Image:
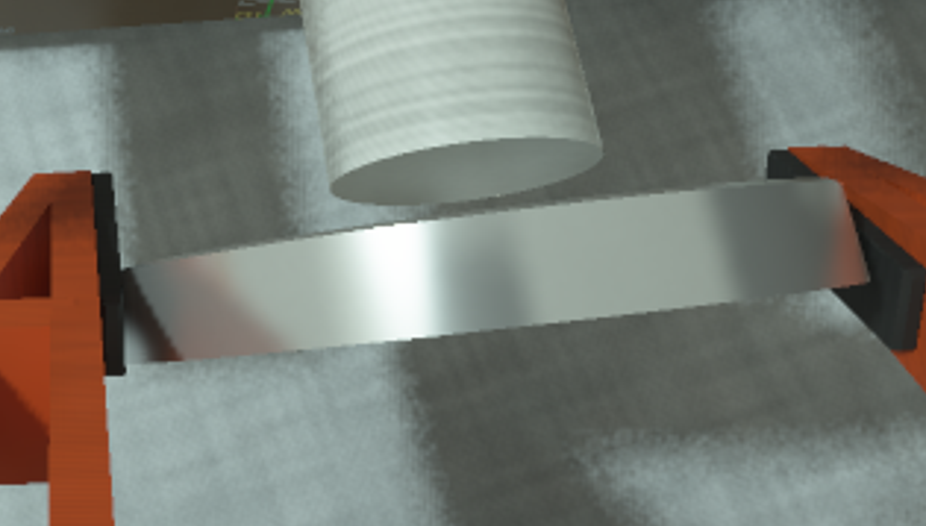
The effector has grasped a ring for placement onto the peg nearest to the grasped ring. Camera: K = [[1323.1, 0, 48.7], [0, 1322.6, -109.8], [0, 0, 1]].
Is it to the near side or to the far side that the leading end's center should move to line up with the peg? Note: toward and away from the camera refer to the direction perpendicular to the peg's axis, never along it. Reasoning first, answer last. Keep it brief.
Leading end at (454,233), peg at (463,174)
Gap along the axis ≈ 3.9 mm
Pushed straight on, it lands at (445,187)
Its miss has a component of 10.8 px to the far side
Scale that way ≈ 2.55 px/mm
Offset = 10.8 / 2.55 = 4.2 mm
=> near side
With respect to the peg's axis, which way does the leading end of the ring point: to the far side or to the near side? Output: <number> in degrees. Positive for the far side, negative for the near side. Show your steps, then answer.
If it were straight, the ring would be seen about 80° from end-on
It's seen about 88° from end-on
Its tail end leans 88 - 80 = 8° to the far side, so its leading end points to the near side
=> -8
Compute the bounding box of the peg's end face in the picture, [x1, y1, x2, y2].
[330, 137, 603, 205]
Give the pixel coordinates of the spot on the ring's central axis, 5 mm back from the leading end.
(466,294)
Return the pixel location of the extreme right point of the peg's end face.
(603,155)
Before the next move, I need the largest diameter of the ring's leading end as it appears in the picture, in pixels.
726 px
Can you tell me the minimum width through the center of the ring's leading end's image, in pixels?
33 px
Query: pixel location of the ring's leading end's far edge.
(458,245)
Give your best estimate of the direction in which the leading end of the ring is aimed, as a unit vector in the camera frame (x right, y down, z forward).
[-0.11, -0.94, 0.32]
